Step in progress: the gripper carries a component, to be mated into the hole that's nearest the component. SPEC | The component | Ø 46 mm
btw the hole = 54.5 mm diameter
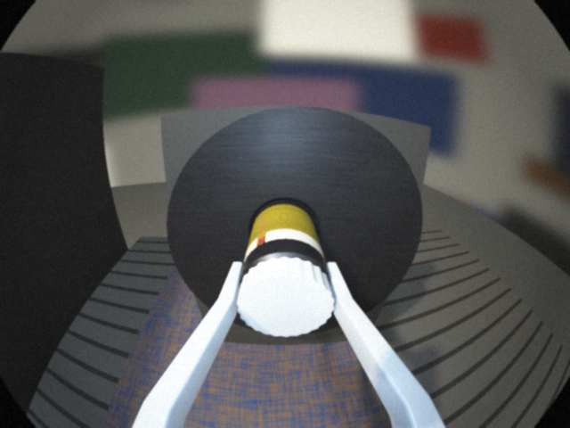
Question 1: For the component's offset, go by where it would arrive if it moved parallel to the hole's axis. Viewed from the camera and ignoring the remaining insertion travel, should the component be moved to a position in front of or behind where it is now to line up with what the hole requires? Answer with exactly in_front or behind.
behind

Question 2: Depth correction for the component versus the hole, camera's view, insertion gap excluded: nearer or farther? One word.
farther
